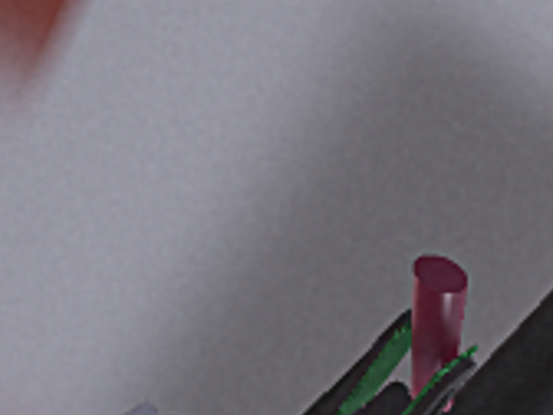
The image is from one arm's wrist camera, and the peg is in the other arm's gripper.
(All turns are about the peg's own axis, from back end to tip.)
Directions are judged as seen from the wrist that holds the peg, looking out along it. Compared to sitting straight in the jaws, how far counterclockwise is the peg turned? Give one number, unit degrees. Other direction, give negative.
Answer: -22
